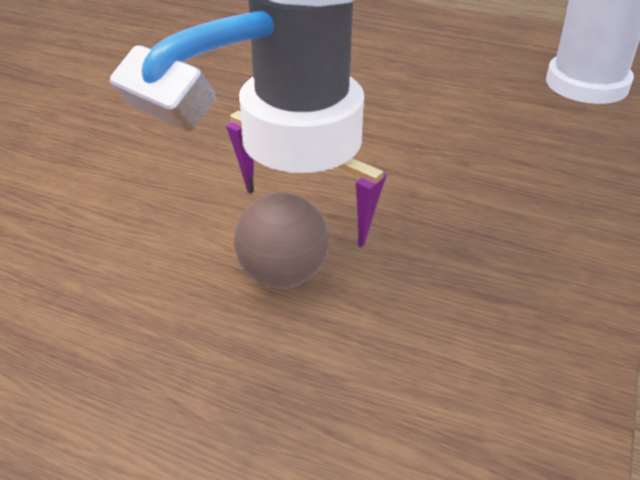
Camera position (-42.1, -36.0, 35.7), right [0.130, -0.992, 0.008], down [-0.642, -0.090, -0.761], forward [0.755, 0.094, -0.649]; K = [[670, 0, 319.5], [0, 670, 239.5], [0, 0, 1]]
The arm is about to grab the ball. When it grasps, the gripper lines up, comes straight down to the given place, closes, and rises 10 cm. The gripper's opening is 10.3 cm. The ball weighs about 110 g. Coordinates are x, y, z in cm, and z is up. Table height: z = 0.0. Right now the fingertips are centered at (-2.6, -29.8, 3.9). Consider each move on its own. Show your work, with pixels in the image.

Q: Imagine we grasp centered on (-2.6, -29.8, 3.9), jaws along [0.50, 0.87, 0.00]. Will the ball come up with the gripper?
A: Open fingertips: (252, 193) and (358, 244)
Their height above the table: 3.9 cm
Way in: clear.
The fingers overlap it by 2.0 cm from their tips.
They only catch its edge, so the first finger pushes it aside.
Answer: No

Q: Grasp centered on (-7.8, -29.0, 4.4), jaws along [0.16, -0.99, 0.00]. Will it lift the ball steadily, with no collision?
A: Open fingertips: (206, 258) and (353, 256)
Their height above the table: 4.4 cm
Way in: clear.
The fingers overlap it by 1.4 cm from their tips.
They meet a corner or a slope.
That's too steep for friction to hold.
Answer: No.
